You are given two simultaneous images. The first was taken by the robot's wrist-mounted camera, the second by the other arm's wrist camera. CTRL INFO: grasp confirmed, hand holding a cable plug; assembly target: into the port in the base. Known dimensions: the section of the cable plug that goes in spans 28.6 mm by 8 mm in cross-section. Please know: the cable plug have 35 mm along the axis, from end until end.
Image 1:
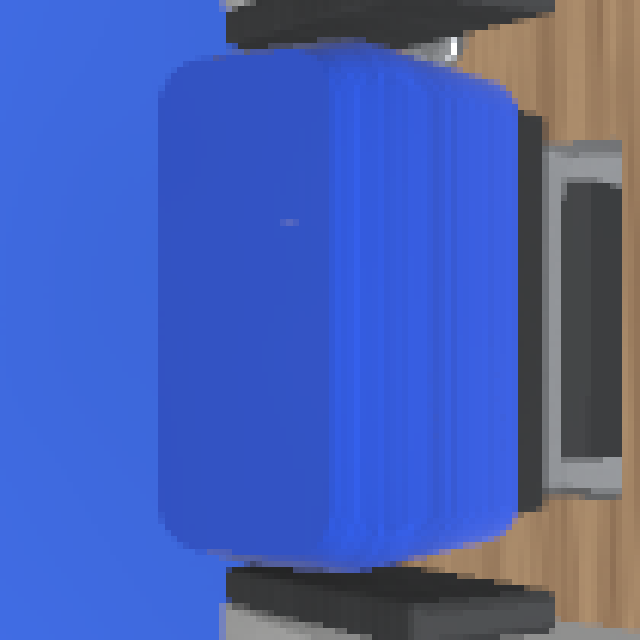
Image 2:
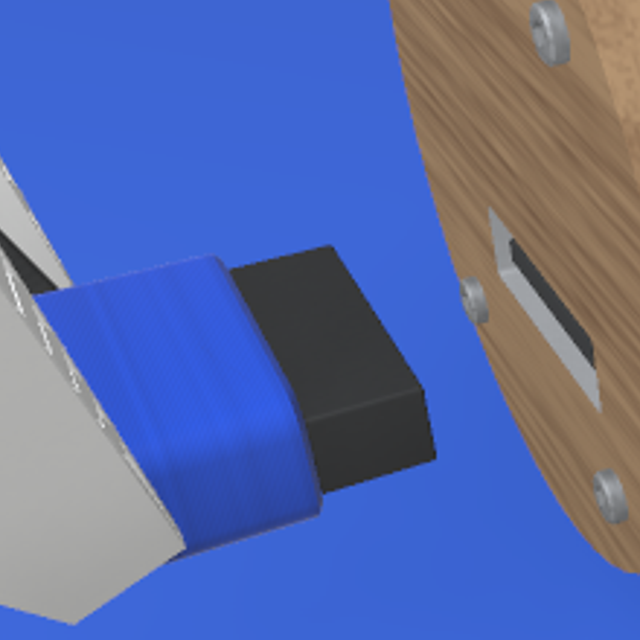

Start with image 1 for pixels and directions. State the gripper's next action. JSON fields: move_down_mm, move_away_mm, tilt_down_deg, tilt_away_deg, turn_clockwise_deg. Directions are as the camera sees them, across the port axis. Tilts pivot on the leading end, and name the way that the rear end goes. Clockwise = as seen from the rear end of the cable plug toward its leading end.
{"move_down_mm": 0.1, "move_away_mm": 0.0, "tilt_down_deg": -1, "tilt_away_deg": 0, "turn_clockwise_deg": 0}
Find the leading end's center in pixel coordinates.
(495, 313)
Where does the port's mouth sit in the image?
(572, 319)
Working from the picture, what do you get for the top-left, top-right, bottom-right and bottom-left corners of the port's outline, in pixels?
(524, 145), (623, 137), (621, 500), (522, 495)
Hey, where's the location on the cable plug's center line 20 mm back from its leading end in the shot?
(366, 308)
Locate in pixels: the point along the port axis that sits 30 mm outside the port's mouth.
(403, 308)
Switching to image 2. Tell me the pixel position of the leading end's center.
(382, 347)
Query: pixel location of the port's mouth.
(542, 304)
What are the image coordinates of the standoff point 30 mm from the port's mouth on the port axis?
(210, 393)
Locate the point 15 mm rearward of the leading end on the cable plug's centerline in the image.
(210, 394)
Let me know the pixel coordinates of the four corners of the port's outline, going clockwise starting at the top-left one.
(487, 203), (592, 339), (601, 415), (498, 274)
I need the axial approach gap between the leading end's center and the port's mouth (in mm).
15.1
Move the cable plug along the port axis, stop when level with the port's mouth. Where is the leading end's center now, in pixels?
(541, 304)
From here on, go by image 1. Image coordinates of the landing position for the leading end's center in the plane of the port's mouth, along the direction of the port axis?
(572, 318)
